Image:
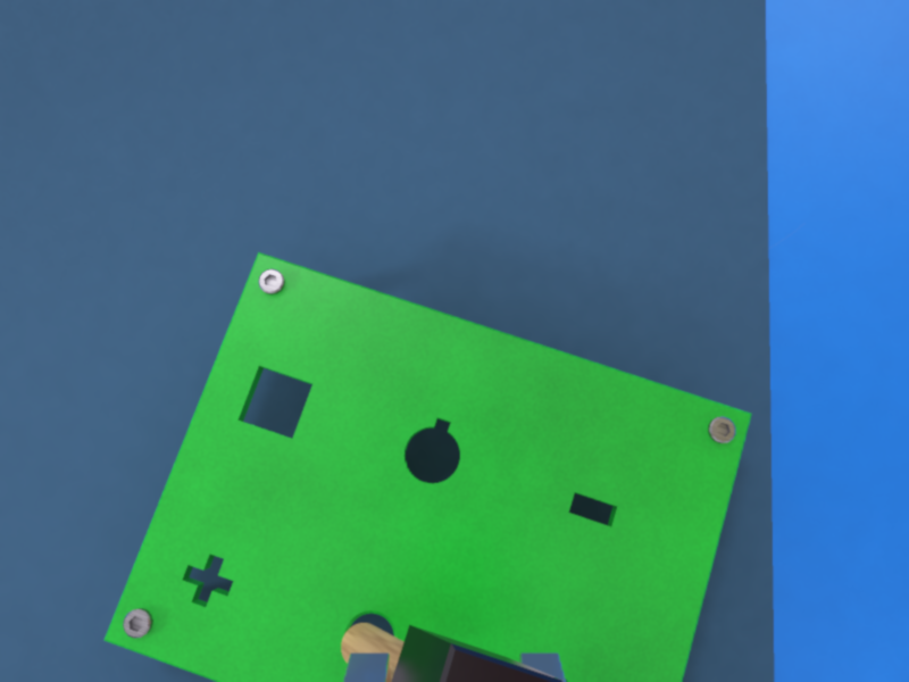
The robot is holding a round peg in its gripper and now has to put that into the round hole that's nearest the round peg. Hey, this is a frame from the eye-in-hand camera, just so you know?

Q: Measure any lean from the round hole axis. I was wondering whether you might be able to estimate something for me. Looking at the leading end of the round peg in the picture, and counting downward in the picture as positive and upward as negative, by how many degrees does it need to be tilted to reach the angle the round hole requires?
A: -3°
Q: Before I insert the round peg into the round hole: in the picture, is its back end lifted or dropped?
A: Lifted
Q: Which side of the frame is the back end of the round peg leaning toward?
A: Right
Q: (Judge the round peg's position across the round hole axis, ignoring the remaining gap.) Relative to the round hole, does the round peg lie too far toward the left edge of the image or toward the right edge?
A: It lies too far toward the left edge.
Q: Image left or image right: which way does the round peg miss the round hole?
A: Image left
